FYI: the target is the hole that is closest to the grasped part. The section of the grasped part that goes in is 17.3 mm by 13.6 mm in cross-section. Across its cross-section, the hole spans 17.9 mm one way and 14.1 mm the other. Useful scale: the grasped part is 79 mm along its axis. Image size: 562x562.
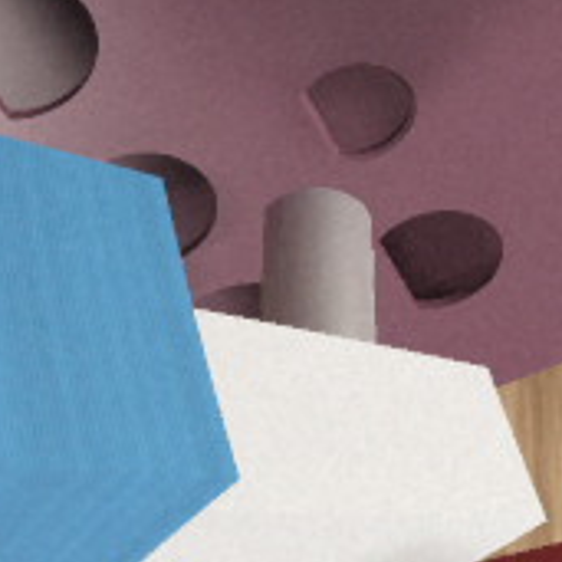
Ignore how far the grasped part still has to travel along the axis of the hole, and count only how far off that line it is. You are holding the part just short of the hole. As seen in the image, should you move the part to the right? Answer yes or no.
Yes
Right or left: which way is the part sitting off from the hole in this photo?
left
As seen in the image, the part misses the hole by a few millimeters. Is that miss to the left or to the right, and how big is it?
To the left, 8.7 mm
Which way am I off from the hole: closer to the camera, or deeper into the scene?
Deeper into the scene.
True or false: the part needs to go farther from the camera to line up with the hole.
False
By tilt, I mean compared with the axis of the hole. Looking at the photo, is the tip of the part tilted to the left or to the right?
To the right.
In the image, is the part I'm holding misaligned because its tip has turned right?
Yes
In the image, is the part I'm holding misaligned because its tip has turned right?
Yes
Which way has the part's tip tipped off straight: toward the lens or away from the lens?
Toward the lens, by 4°.
